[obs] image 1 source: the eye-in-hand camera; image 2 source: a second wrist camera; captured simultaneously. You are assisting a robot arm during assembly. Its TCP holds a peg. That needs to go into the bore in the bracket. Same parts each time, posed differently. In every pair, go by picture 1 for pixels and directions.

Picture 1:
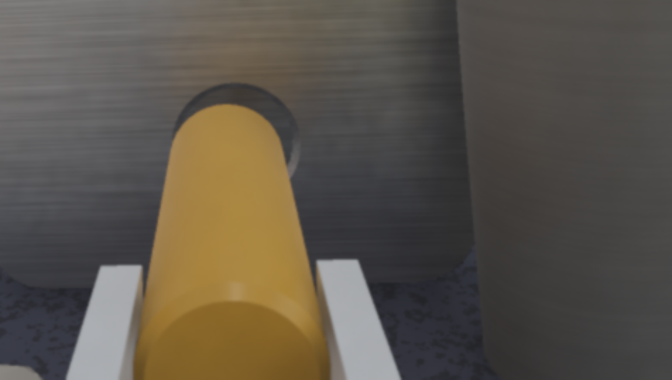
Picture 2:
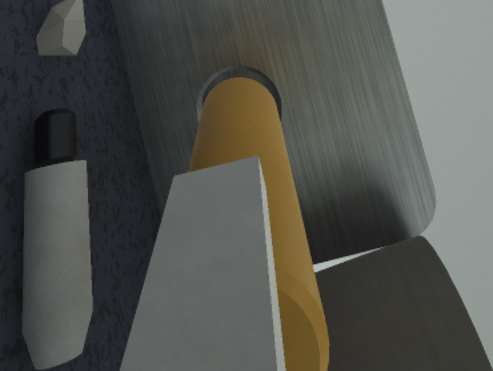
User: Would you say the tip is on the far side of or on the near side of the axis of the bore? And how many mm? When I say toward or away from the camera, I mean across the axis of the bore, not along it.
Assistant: near side, 0.8 mm
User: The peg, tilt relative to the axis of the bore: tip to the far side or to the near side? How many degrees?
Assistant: far side, 1°
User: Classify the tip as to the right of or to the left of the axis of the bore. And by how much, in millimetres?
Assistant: left, 2.3 mm

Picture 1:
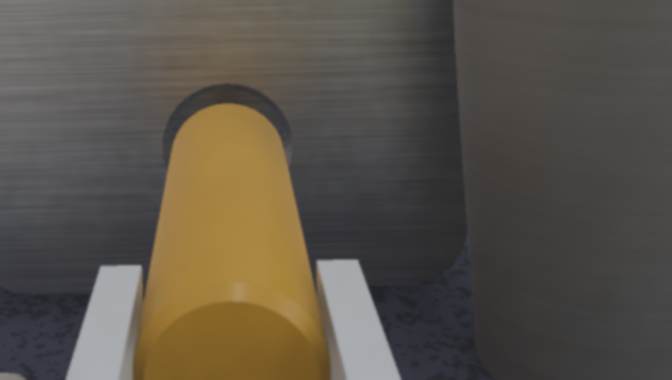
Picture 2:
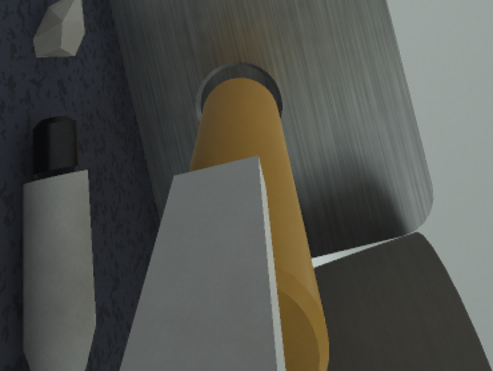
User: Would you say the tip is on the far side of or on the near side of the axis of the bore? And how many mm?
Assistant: near side, 0.7 mm
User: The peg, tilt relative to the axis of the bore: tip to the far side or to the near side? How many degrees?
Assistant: 0°
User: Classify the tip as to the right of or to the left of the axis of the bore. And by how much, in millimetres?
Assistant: 0.0 mm

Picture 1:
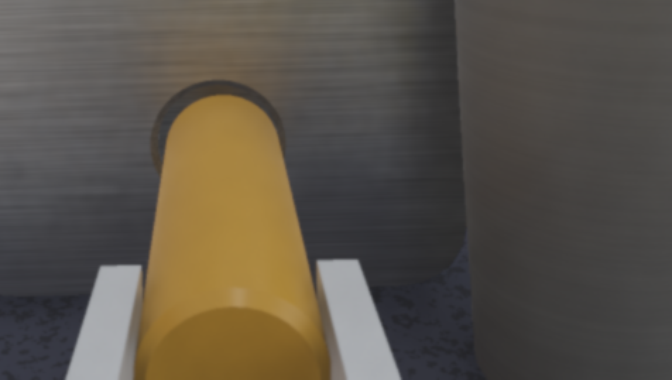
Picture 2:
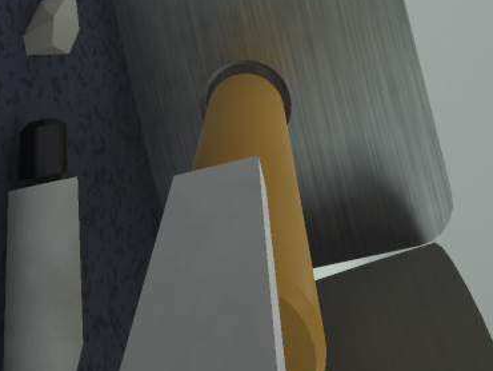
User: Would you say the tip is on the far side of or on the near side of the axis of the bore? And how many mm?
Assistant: far side, 0.2 mm
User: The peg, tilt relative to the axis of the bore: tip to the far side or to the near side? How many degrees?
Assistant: 0°
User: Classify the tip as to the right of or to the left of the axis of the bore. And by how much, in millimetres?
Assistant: right, 1.2 mm

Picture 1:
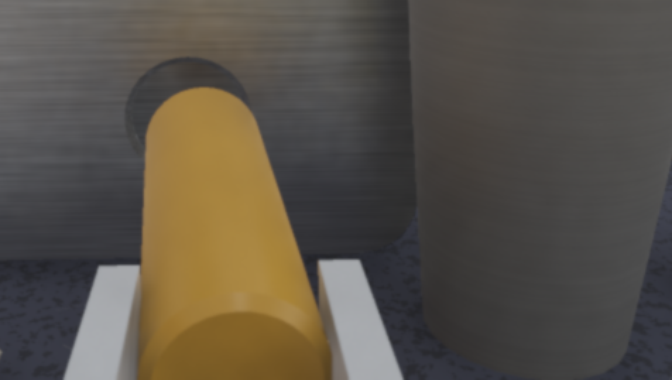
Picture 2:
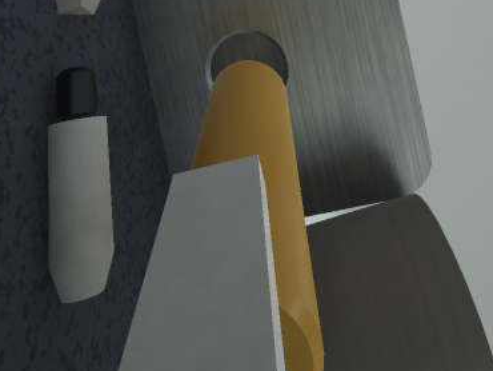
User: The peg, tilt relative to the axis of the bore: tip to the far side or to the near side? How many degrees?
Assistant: near side, 2°
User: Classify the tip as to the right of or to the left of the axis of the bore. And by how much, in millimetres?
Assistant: right, 4.0 mm
